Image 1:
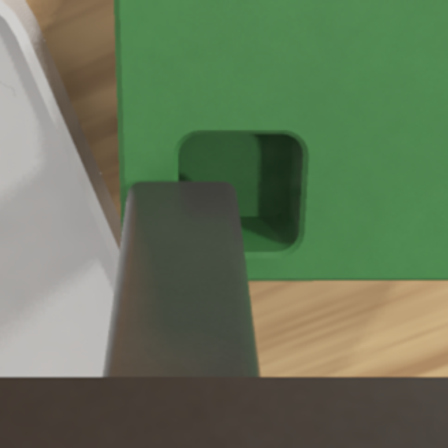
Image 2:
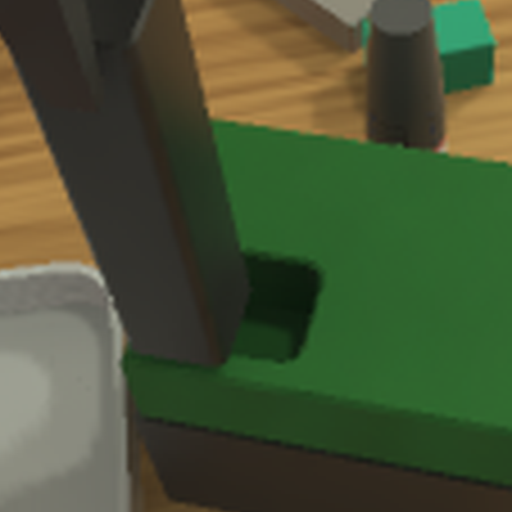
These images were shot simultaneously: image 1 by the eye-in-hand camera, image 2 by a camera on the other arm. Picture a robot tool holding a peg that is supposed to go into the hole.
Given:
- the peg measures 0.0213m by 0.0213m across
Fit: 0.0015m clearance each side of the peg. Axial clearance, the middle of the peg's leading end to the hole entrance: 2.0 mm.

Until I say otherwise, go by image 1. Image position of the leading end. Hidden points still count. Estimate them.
x=182, y=231
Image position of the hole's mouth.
x=239, y=196
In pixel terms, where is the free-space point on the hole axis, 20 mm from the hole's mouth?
x=245, y=232
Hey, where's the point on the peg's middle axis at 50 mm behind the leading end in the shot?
x=181, y=348
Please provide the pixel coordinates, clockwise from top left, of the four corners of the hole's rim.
x=178, y=135, x=304, y=134, x=298, y=253, x=178, y=253
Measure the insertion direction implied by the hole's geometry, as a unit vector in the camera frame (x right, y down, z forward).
[0.00, -0.48, 0.88]
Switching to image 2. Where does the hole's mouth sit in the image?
x=253, y=304
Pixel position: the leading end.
x=190, y=317
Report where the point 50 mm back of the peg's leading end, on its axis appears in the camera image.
x=145, y=175
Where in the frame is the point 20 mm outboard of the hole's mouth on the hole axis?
x=242, y=251
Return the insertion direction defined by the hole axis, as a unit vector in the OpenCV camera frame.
[0.06, 0.52, 0.85]
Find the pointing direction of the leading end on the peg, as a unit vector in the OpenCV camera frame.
[0.07, 0.52, 0.85]
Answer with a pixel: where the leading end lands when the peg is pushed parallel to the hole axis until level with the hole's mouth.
x=192, y=322
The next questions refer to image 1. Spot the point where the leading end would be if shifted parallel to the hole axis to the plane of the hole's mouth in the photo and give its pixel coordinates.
x=182, y=228
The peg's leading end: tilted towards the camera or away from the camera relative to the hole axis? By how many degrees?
0°
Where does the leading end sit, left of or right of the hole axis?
left
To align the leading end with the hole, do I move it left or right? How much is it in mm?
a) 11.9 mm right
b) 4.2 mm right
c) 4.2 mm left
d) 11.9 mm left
a
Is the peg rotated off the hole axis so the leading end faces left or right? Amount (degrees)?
0°
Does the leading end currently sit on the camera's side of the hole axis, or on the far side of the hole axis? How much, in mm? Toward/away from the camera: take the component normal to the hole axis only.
far side, 5.7 mm
